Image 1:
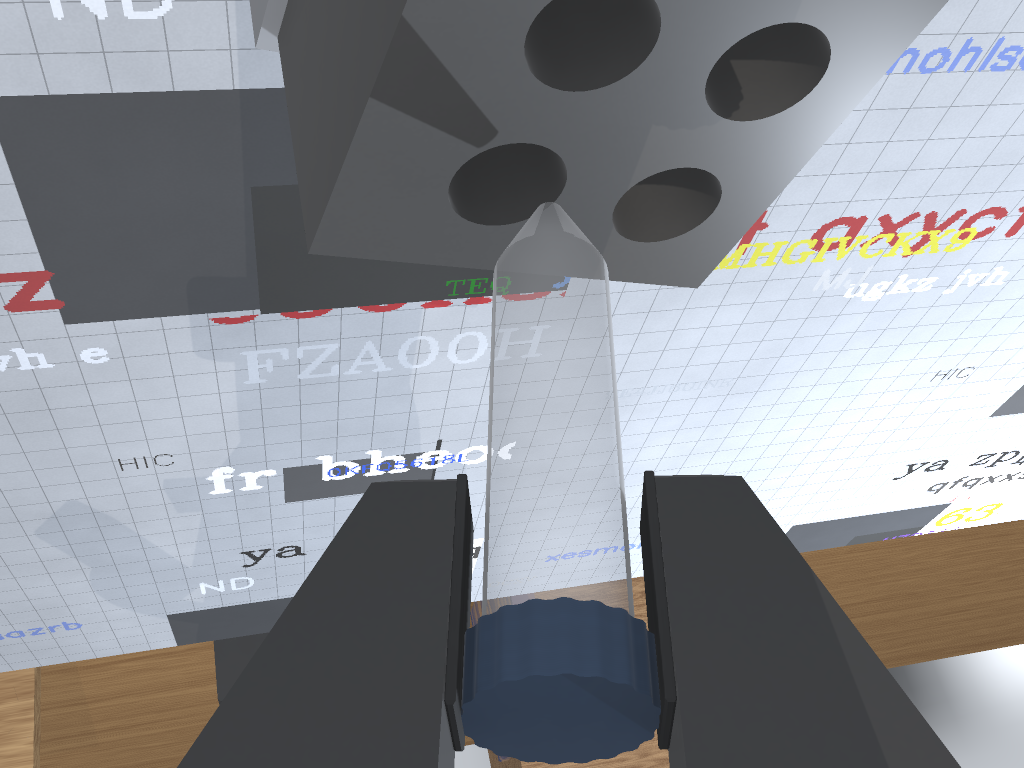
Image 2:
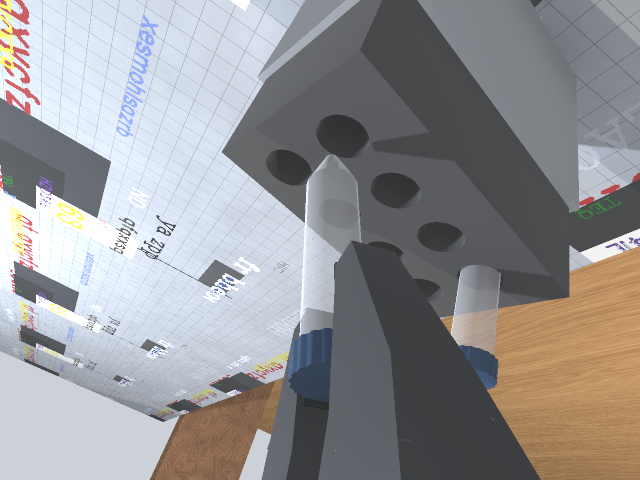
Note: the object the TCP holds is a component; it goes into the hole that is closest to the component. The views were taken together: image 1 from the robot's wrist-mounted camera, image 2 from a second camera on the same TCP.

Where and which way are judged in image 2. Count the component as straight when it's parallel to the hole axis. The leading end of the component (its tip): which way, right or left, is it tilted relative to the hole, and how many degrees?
Left, 14.0°

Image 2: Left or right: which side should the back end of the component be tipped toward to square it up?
Left

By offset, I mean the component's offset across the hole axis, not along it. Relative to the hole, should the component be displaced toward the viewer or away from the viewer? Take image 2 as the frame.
Toward the viewer

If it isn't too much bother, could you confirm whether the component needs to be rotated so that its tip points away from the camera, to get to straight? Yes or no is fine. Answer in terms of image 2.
No

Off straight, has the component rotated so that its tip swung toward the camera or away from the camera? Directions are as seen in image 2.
Away from the camera
